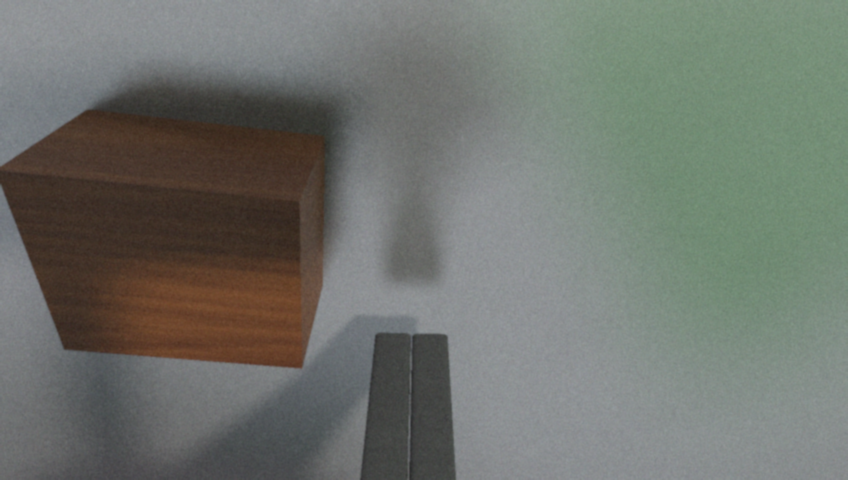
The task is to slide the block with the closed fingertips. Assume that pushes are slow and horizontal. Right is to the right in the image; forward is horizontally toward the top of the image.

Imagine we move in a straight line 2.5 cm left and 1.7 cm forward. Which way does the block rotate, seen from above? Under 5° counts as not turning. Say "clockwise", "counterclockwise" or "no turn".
no turn
